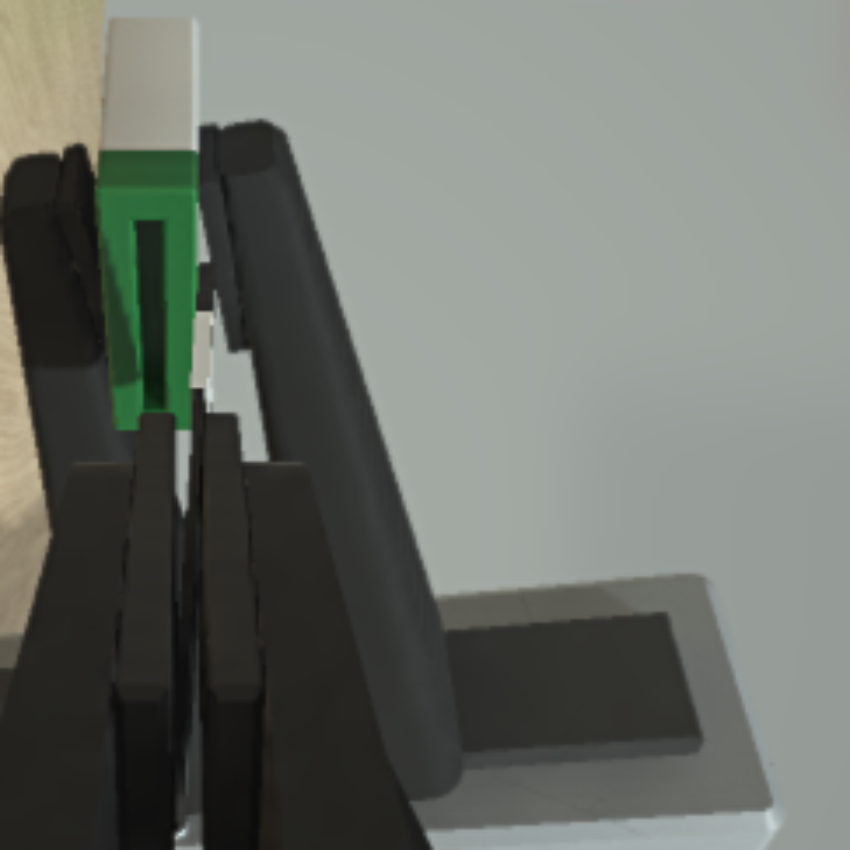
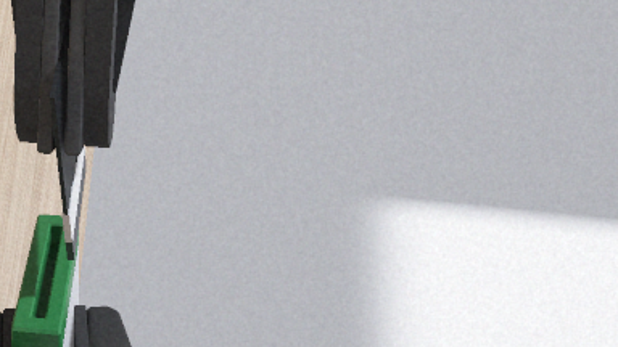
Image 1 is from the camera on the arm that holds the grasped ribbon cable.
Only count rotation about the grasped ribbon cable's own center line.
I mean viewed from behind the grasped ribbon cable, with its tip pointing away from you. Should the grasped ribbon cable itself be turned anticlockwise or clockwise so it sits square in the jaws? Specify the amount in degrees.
0 deg
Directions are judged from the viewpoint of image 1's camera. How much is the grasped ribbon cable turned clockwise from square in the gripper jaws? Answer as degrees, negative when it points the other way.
0
